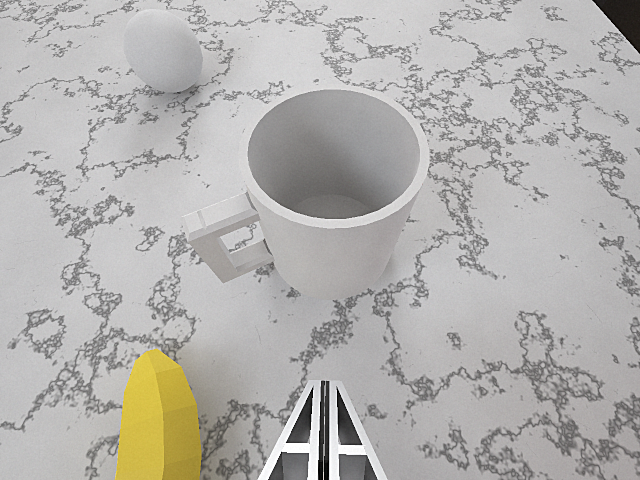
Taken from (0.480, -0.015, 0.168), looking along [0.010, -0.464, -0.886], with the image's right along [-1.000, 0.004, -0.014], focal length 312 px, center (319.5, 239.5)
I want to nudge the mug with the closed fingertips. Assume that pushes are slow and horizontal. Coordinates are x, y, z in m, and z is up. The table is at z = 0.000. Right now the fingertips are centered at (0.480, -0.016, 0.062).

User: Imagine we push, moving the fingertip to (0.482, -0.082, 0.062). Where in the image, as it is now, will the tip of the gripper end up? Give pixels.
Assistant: (317, 214)

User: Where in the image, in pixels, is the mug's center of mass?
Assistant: (320, 216)

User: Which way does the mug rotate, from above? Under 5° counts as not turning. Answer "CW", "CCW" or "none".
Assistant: none
